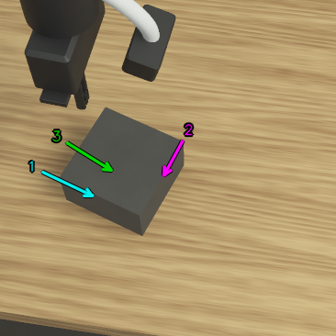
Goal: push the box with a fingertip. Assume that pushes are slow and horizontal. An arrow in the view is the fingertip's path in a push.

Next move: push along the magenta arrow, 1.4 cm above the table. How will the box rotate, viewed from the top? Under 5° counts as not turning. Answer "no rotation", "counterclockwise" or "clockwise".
clockwise
